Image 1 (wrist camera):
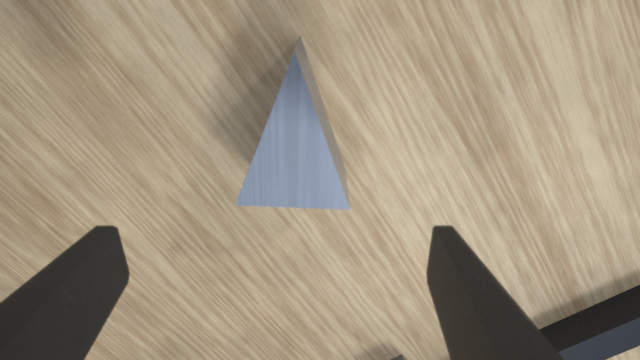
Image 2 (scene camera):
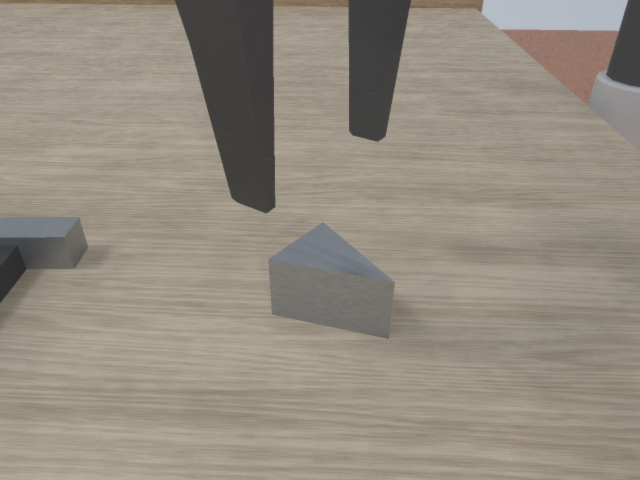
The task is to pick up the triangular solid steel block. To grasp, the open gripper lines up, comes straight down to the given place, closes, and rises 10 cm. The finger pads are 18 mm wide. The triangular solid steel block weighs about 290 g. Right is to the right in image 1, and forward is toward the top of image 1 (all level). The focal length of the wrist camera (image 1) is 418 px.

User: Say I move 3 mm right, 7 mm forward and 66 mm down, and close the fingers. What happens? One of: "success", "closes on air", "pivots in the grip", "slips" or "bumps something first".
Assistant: success

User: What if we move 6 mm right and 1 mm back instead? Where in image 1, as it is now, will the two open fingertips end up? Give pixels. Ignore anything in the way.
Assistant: (147, 255) and (451, 255)

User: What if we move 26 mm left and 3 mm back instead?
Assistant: (27, 260) and (328, 261)

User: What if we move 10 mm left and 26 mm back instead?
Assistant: (107, 325) and (382, 325)

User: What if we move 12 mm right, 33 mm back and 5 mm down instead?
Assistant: (192, 328) and (450, 329)
